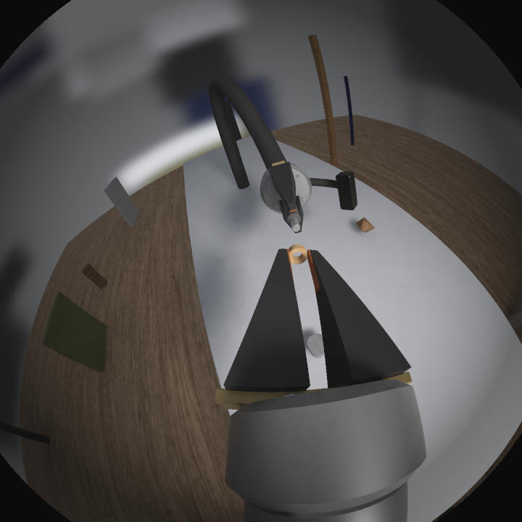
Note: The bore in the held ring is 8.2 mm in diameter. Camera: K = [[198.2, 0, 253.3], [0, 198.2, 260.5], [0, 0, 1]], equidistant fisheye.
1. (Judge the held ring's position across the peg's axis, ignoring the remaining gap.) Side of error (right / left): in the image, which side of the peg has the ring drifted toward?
Left

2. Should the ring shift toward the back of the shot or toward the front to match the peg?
Toward the front
